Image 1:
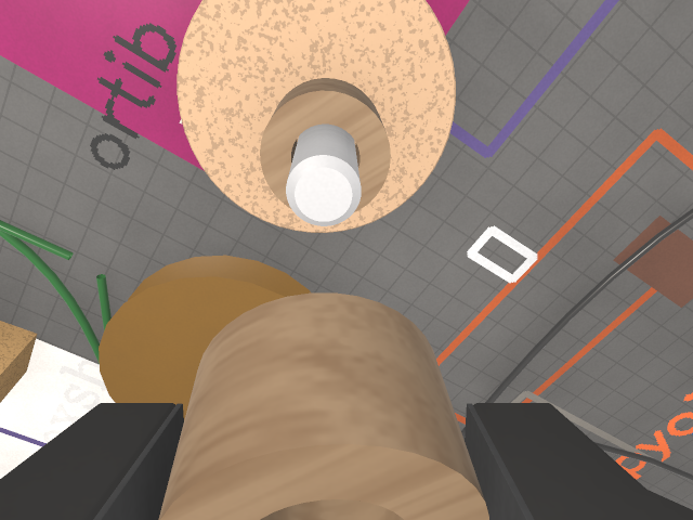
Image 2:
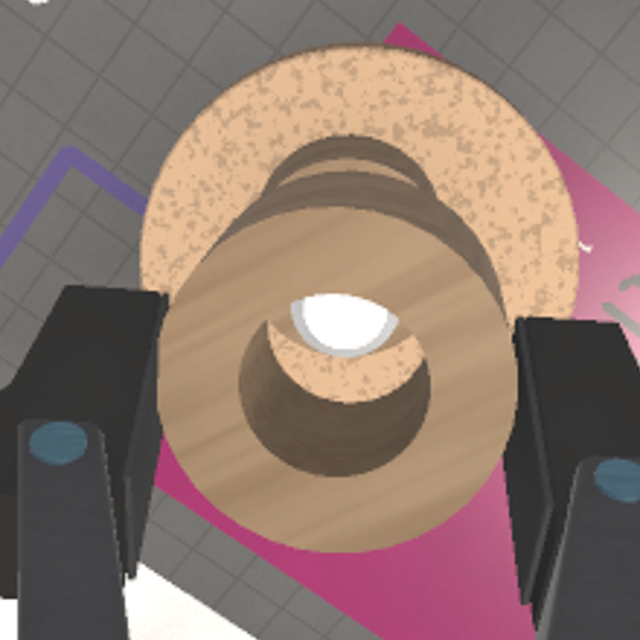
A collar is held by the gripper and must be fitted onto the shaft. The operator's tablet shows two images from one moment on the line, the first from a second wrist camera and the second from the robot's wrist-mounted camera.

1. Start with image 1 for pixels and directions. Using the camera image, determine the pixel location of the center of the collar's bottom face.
(319, 387)

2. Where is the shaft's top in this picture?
(323, 195)

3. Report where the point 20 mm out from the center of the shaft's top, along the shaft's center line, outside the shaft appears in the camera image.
(321, 237)

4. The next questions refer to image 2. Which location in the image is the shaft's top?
(345, 310)

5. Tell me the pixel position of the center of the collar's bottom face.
(348, 325)

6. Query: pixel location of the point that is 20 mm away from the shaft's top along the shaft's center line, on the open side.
(343, 357)

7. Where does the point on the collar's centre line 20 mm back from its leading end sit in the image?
(335, 381)

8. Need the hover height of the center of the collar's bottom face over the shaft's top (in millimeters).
43.3 mm

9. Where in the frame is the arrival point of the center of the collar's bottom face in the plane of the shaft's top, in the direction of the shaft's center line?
(351, 226)

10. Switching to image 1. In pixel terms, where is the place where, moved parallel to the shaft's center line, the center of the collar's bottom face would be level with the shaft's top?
(325, 247)

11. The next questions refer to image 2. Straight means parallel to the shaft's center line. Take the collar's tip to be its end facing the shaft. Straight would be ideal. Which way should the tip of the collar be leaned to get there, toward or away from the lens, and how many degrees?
Toward the lens, 3°

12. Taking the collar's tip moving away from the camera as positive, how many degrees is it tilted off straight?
3°

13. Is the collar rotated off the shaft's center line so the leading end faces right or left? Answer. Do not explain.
Right

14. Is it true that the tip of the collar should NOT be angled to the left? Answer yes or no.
no

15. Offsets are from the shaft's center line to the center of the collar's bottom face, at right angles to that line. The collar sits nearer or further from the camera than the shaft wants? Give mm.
Nearer, 12.4 mm.

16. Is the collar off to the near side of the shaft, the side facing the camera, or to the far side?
near

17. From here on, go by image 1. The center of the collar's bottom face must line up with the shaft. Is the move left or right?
Left

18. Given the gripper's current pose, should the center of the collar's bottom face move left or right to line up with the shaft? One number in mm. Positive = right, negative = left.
-0.9
